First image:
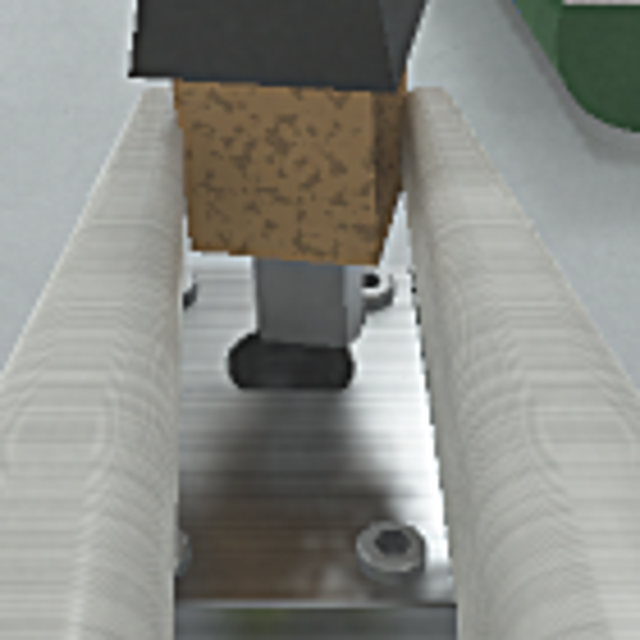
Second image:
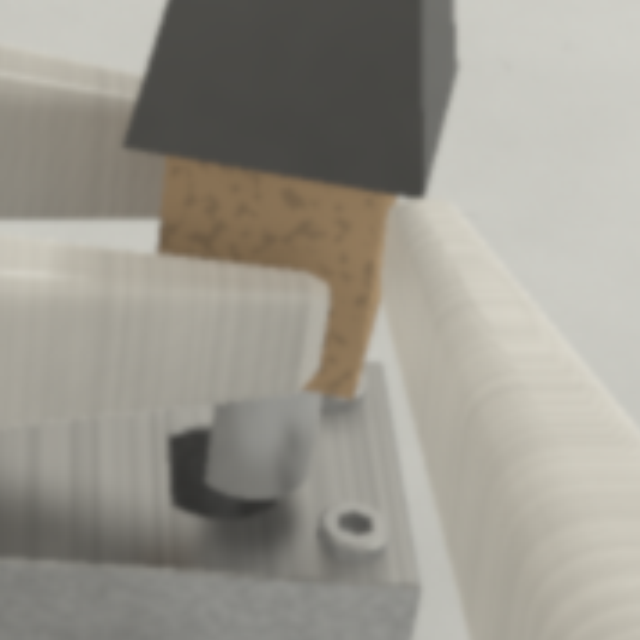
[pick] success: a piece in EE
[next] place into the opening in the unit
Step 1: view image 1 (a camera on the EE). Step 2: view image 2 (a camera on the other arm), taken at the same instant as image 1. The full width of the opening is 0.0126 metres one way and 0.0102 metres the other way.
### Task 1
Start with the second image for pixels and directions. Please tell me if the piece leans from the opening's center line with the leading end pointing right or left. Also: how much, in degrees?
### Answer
1° right

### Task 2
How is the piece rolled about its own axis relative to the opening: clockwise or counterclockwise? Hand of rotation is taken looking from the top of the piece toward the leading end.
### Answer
clockwise

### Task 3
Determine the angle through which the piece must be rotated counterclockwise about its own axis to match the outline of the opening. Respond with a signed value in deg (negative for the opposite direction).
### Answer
14

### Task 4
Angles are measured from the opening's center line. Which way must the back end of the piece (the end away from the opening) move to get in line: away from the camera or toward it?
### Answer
Toward it

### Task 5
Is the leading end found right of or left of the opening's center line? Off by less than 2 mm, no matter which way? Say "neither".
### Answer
right

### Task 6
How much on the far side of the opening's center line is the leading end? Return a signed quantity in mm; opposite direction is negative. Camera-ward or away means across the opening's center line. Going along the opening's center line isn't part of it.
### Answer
-1.7
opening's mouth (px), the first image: (290, 363)
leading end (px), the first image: (311, 325)
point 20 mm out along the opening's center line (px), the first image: (294, 200)
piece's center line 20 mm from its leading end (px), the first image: (299, 161)
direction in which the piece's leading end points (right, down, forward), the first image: [0.08, 0.85, 0.52]
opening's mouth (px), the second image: (215, 471)
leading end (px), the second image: (249, 464)
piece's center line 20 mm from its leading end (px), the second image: (274, 271)
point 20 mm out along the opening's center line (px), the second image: (239, 291)
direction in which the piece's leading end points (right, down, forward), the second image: [-0.04, 0.86, 0.50]
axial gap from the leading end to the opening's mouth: 2.8 mm
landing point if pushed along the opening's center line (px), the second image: (245, 488)
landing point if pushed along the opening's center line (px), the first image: (310, 347)

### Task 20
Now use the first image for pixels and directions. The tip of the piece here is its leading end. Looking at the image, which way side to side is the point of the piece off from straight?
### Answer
Right
